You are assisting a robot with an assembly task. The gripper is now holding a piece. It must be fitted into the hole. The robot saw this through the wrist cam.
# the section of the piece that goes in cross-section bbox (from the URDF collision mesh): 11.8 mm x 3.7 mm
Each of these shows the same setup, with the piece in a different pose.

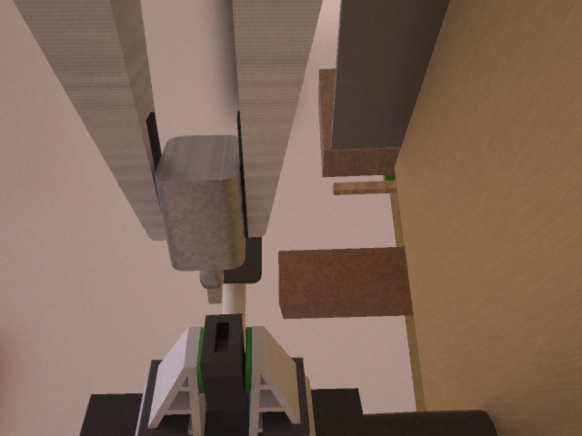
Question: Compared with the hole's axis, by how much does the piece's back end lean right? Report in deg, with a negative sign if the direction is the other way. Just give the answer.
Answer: 0
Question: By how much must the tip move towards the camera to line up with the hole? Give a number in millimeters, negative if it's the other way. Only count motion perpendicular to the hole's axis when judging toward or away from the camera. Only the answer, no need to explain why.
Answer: 0.0
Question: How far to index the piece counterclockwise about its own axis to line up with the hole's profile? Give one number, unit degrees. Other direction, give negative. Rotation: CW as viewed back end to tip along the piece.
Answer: 0
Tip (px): (216, 290)
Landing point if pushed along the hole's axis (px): (222, 336)

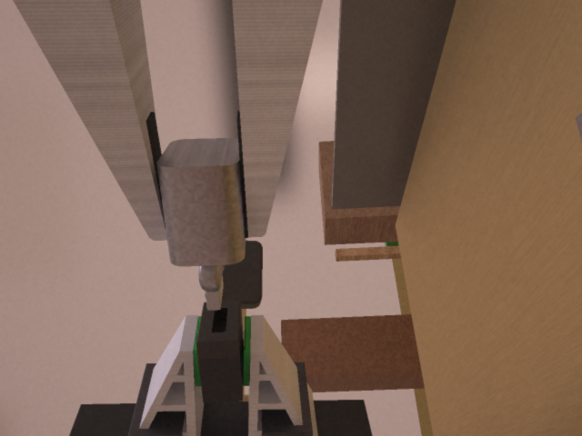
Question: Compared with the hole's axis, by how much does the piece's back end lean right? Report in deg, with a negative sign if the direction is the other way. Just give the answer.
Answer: 0
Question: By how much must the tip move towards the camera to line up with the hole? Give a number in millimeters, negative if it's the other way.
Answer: -5.4
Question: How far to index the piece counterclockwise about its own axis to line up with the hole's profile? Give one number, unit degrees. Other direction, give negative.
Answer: 0
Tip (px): (215, 298)
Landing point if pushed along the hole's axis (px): (218, 330)

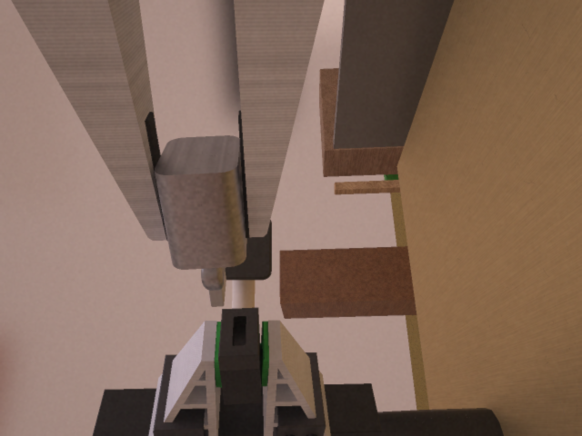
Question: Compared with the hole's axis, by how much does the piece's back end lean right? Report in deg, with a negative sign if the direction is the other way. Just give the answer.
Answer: -1
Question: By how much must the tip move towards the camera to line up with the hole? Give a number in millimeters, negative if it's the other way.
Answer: -1.5
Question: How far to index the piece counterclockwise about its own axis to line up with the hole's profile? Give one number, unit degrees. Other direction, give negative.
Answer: 0
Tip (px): (219, 294)
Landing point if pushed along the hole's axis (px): (223, 336)

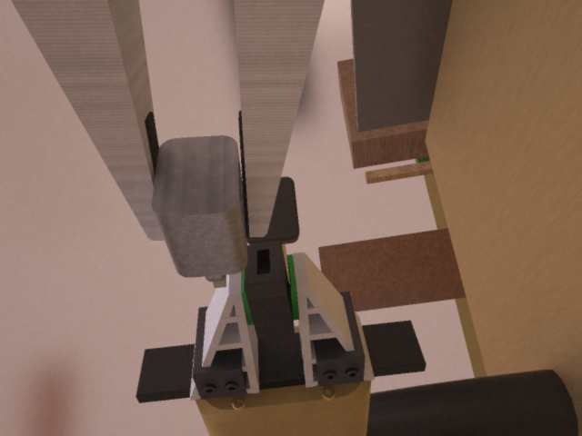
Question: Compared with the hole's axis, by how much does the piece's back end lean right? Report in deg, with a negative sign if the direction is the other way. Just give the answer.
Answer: 3
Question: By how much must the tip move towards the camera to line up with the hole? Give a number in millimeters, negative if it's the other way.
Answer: -2.1
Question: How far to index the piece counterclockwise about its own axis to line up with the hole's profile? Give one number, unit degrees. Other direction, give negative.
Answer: 0
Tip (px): (220, 271)
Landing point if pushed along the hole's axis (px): (221, 276)

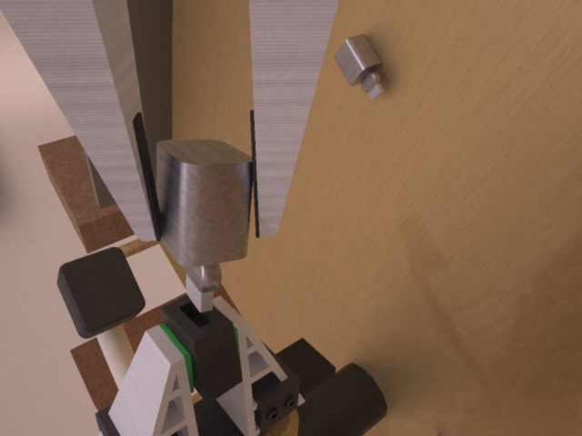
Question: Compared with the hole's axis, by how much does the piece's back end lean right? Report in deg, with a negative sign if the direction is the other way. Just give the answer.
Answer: 12
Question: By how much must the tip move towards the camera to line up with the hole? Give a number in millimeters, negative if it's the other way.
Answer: 0.8
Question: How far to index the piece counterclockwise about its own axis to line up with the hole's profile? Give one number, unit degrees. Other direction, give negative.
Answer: 8
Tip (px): (198, 301)
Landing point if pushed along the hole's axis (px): (200, 310)

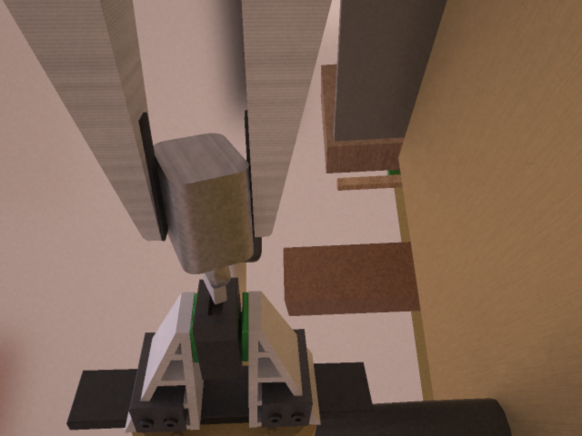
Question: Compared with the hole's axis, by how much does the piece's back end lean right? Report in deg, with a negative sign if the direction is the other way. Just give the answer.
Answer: 1
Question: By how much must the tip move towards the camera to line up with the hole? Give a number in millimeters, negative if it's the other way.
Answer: 0.1
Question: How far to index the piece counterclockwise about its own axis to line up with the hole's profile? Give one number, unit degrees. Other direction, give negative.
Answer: -22
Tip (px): (214, 290)
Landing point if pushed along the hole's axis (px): (216, 299)

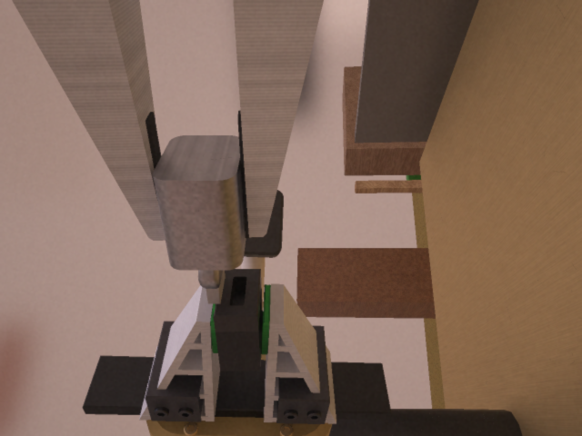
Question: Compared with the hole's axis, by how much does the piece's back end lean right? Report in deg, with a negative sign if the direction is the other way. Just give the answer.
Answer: 0
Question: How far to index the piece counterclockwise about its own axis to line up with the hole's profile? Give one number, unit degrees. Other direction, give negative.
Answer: 1
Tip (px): (216, 290)
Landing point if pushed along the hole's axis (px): (216, 290)

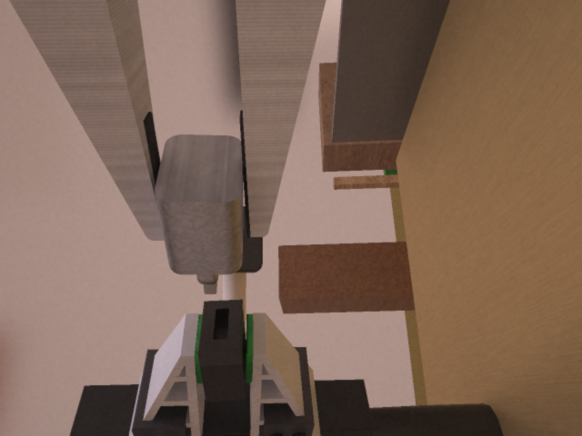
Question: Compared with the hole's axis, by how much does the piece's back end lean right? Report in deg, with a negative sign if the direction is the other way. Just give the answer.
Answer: 1
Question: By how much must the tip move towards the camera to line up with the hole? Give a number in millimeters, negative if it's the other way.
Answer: 8.5
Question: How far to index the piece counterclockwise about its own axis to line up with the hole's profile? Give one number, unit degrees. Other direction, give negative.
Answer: 0
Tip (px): (211, 278)
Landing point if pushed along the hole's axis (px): (214, 304)
